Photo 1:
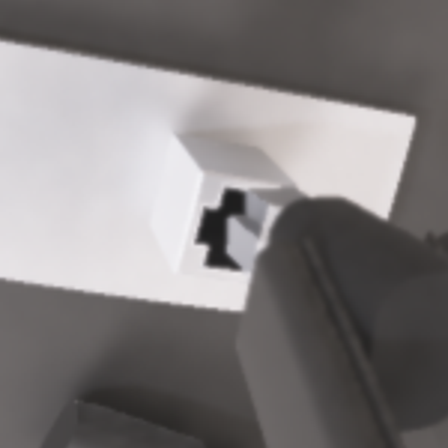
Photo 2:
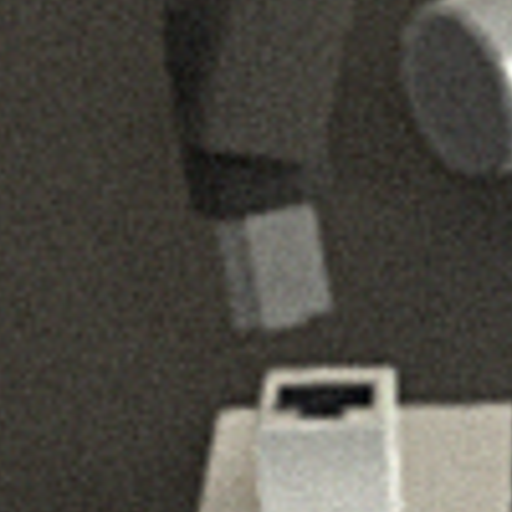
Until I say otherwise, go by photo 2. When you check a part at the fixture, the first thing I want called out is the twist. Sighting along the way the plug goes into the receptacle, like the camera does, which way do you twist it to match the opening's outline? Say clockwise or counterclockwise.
clockwise
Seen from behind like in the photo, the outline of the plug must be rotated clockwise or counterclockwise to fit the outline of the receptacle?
clockwise
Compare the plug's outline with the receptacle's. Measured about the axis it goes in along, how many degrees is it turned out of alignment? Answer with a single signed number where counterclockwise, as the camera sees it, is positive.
+10 degrees
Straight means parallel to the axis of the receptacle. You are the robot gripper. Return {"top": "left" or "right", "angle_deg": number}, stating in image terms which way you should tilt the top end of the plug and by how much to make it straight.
{"top": "right", "angle_deg": 6}
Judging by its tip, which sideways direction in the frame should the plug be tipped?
Left
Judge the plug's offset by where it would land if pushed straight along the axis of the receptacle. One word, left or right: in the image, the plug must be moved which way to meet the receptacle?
right
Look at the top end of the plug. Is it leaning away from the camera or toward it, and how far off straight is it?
Away from the camera, 3 degrees
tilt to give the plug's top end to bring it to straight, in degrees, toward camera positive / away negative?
+3°
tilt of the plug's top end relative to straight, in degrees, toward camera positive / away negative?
-3°
